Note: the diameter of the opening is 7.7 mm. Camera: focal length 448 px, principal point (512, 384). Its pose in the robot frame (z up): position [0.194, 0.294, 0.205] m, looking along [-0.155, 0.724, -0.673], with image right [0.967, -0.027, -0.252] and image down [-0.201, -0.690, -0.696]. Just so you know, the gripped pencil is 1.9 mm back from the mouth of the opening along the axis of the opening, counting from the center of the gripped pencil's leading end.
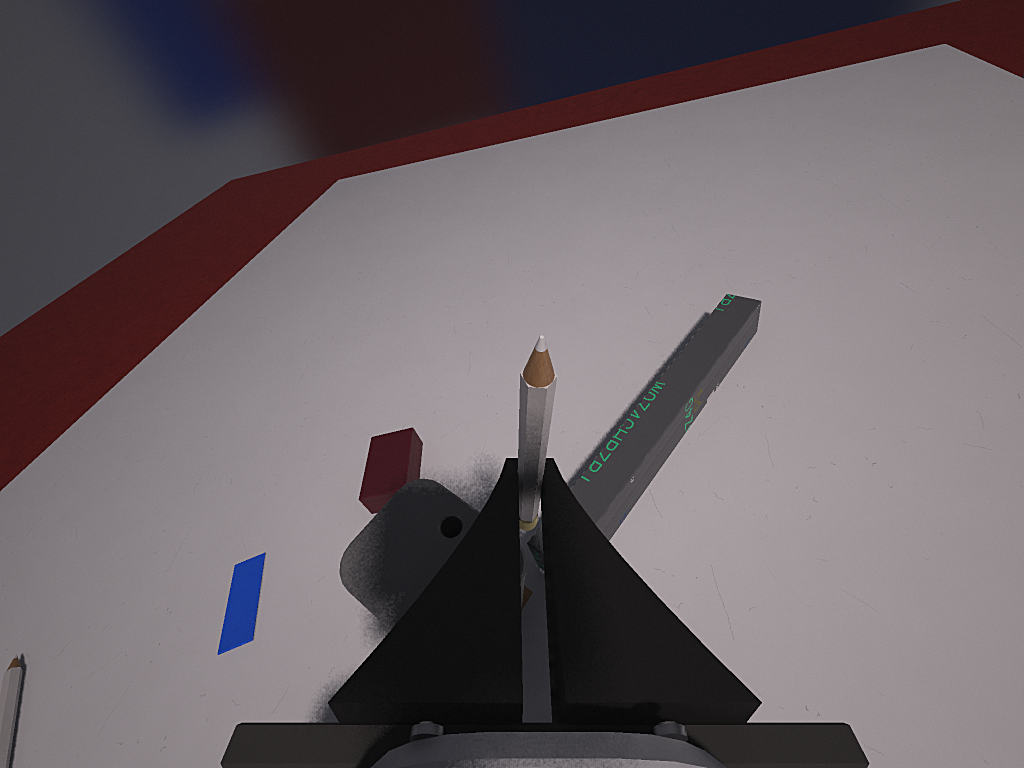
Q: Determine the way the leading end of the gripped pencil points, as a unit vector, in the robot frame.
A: [-0.24, 0.19, -0.95]

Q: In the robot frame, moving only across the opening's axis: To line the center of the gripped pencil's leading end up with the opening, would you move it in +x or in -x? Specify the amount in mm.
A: -x, 25.6 mm

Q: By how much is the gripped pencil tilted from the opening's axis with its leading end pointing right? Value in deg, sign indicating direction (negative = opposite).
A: 0

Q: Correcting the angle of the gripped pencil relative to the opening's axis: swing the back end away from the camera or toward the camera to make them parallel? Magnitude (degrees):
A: 0 deg

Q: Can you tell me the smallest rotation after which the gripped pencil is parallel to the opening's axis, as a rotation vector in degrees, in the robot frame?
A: [0, 0, 0]

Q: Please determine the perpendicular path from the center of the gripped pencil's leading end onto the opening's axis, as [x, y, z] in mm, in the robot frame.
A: [-25.6, -0.4, 6.4]

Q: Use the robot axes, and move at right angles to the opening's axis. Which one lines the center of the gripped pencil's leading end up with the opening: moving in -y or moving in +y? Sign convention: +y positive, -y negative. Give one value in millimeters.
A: -0.4
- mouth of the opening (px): (451, 526)
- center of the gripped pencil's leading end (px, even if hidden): (526, 521)
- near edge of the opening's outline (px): (452, 537)
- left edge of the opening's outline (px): (440, 528)
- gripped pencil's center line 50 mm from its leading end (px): (531, 457)
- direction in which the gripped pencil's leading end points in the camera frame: [0.00, 0.58, 0.82]
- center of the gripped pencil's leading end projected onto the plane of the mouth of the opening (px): (526, 523)
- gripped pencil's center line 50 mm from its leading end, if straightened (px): (531, 457)
